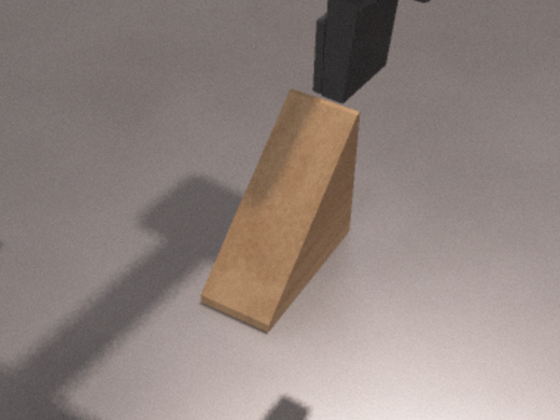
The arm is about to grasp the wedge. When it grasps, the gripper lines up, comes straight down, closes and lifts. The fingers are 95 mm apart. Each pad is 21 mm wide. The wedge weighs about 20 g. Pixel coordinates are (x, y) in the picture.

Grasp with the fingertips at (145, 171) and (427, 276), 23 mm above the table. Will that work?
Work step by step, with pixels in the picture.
Way in: clear.
The fingers overlap it by 9 mm from their tips.
Width at the pads: 23 mm
Once gripped, the pads press on it head-on.
Weight: about 20 g
Center of mass: (292, 211), 6 mm horizontally from the middle of where it's gripped
The pads can hold that.
Answer: Yes
